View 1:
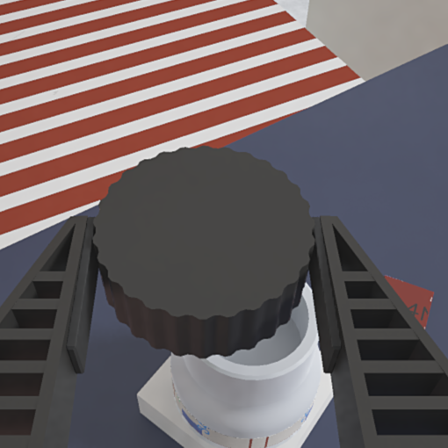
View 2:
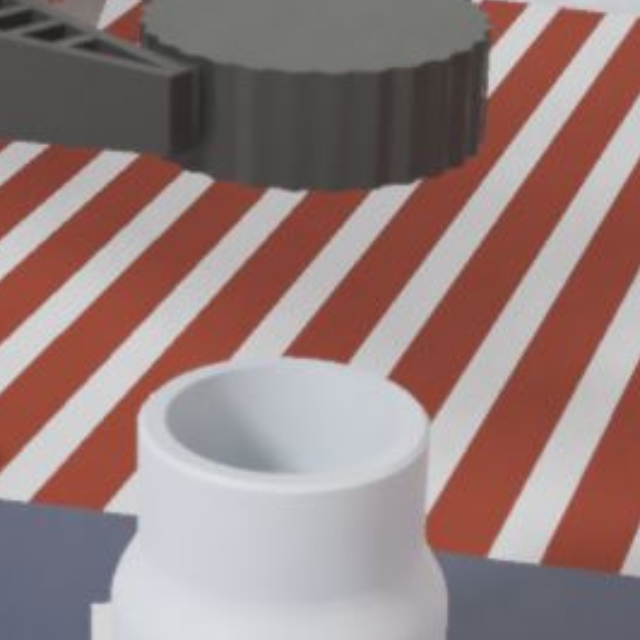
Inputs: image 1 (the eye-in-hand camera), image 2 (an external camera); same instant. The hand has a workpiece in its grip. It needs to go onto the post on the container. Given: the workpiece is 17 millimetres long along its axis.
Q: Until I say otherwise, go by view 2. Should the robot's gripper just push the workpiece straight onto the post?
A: Not yet. Move the workpiece 3 mm to the left and 18 mm nearer to the camera. Then guide it straight on.
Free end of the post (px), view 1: (250, 312)
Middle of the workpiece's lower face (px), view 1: (203, 265)
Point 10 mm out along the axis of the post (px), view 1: (252, 294)
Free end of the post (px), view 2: (284, 417)
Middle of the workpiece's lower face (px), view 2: (312, 130)
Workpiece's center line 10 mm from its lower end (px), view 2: (314, 65)
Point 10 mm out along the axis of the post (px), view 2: (286, 357)
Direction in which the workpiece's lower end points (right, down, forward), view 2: [-0.02, 0.87, 0.49]
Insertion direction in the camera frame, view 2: [-0.02, 0.87, 0.49]
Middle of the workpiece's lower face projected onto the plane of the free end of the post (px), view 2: (305, 367)
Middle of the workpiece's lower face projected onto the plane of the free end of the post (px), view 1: (203, 341)
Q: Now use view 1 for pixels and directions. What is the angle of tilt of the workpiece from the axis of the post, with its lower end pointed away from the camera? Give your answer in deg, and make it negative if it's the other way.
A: 1
